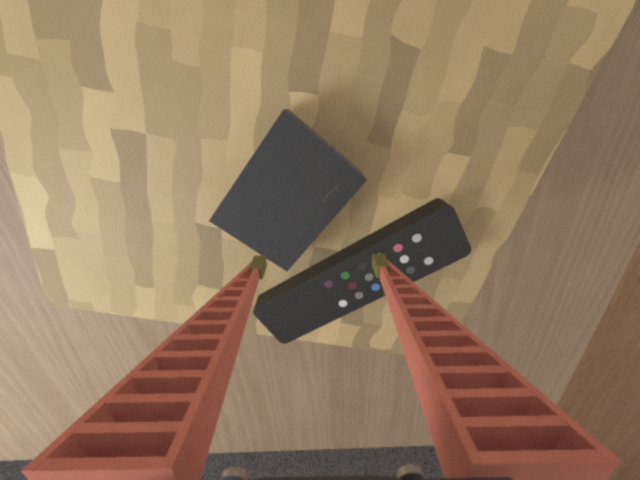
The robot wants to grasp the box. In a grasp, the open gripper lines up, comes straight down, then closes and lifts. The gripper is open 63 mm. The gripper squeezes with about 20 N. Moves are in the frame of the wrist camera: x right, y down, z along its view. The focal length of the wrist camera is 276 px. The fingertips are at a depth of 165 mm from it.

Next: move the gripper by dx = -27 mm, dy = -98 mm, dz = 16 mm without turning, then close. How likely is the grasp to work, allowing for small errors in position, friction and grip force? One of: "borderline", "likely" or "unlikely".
unlikely

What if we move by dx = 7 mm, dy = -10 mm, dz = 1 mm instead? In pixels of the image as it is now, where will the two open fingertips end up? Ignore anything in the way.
(279, 244) and (383, 242)

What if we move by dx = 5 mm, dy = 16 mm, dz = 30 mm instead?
(281, 280) and (370, 279)
